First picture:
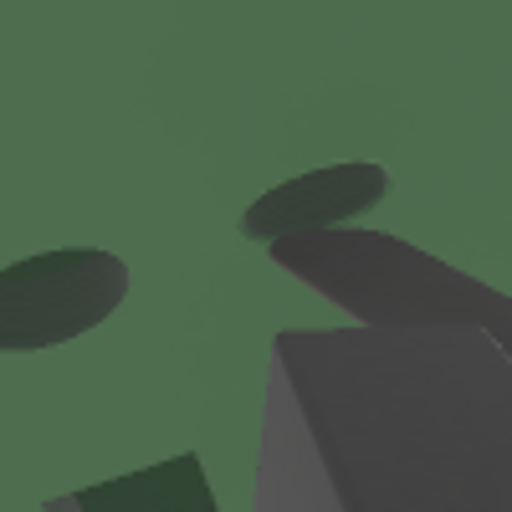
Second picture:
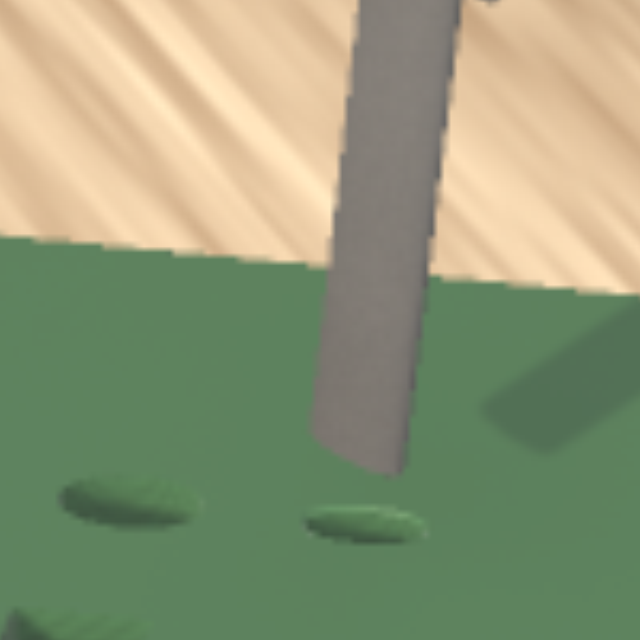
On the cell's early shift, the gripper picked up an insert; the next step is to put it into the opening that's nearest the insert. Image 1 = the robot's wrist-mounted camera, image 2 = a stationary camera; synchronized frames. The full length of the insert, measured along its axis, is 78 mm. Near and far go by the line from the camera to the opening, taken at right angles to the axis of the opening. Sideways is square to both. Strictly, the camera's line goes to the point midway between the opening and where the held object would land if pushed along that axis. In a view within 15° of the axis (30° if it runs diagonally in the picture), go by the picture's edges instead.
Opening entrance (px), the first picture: [315, 201]
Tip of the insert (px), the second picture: [356, 451]
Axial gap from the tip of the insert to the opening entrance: 7.9 mm
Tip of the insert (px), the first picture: [340, 252]
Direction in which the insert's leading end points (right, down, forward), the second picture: [-0.17, 0.82, 0.54]
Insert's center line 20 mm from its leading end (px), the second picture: [384, 220]
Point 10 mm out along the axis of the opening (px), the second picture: [354, 416]
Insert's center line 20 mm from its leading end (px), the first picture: [423, 303]
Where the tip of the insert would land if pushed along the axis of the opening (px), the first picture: [328, 218]
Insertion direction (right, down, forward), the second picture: [-0.01, 0.80, 0.61]
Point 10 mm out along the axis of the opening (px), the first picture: [330, 244]
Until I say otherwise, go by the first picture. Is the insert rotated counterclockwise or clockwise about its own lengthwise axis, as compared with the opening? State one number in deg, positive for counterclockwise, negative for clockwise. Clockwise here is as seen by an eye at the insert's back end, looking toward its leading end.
-24.2
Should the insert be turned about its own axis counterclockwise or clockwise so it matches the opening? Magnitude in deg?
24.2 degrees counterclockwise
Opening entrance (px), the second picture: [364, 524]
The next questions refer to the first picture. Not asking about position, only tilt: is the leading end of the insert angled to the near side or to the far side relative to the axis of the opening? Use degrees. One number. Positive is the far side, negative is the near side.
5.4
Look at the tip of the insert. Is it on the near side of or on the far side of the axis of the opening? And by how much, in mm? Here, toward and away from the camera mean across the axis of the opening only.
1.3 mm to the far side
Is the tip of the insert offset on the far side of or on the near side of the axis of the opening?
Far side
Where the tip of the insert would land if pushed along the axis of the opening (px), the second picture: [364, 536]
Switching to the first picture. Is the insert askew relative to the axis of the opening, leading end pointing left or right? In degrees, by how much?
8.5 degrees left
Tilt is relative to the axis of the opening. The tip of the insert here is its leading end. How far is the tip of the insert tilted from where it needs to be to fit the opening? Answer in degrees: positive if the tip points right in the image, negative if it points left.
-8.5°
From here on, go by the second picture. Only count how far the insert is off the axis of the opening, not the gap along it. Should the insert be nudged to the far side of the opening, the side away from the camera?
Yes
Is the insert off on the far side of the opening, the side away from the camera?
No
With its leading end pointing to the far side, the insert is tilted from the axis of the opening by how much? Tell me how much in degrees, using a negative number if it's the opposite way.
-2.3
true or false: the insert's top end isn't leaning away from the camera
false
